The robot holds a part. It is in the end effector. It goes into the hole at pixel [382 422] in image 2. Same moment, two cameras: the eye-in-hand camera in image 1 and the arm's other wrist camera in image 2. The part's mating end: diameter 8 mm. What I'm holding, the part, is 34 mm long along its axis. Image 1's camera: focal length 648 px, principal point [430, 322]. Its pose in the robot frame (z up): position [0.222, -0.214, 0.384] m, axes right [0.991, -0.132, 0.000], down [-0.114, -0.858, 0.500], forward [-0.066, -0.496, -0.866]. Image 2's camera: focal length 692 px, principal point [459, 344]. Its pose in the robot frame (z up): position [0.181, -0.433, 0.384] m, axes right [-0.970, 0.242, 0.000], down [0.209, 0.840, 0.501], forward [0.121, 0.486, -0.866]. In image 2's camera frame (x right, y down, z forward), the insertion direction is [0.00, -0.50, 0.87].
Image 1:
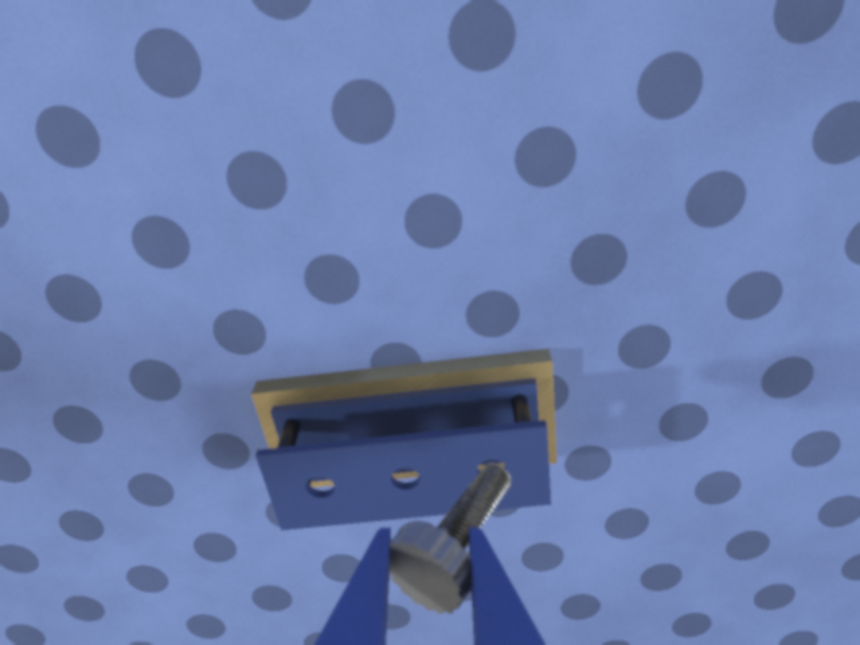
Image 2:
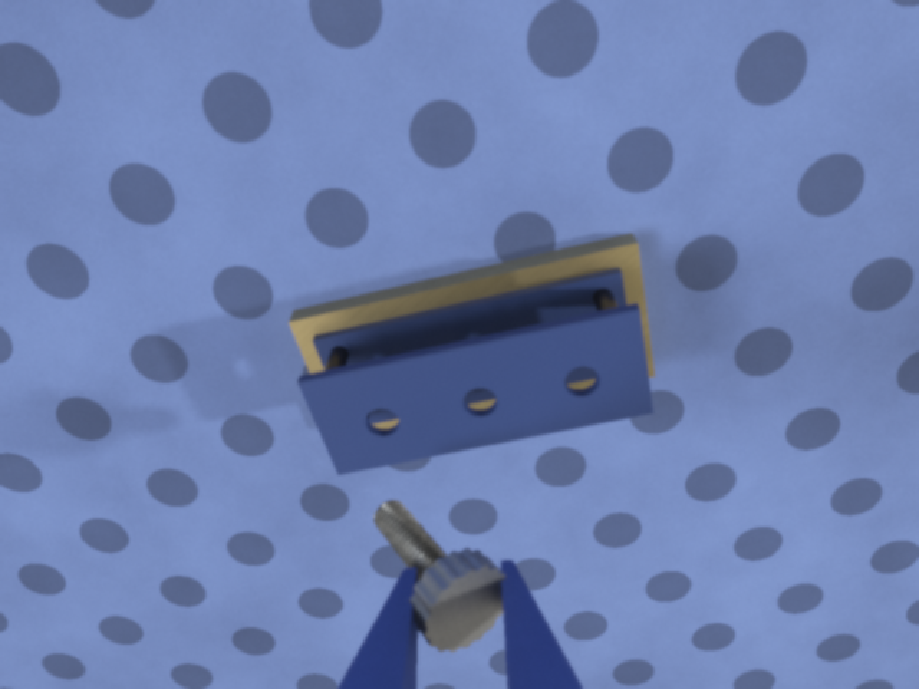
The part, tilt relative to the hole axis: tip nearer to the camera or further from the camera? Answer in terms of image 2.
Further
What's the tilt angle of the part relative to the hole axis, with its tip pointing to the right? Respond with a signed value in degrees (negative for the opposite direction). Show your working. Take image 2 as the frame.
Tip at [388, 513]
30 mm back along its center line: [456, 595]
If it were straight, that would be at [374, 624]
The difference has a component of 77.9 px to the right
At about 5.13 px/mm, that's 77.9 / 5.13 = 15.2 mm
Its rear end leans asin(15.2 / 30) = 30° that way, so its tip points to the left
Answer: -30
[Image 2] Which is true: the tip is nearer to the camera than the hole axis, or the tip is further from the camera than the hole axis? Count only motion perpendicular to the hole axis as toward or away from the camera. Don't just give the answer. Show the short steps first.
Image 2: tip at [388, 513], hole at [382, 422]
Image 1: tip at [497, 475], hole at [491, 470]
Let g be the gap along the axis, d the offset away from image 2's camera, and s the offset to the right in image 2
s ≈ 4.4 mm
In image 2 it looks 20.4 mm out along the axis: 0.6 g + 0.8 d - 0.02 s = 20.4
In image 1 it looks 1.3 mm out along the axis: 0.68 g - 0.67 d - 0.29 s = 1.3
Solving: g = 16.7 mm, d = 13.1 mm
Answer: Further
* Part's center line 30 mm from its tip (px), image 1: [432, 562]
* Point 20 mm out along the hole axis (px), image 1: [498, 526]
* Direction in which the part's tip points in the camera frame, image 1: [0.53, -0.45, 0.72]
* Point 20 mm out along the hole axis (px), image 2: [373, 478]
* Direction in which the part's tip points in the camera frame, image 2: [-0.53, -0.35, 0.78]
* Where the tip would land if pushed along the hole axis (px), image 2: [394, 466]
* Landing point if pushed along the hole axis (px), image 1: [491, 431]
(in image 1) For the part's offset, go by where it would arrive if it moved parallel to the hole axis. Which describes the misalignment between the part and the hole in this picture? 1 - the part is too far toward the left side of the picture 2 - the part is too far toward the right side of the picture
2
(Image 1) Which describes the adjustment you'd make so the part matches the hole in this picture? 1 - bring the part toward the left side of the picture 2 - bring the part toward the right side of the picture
1
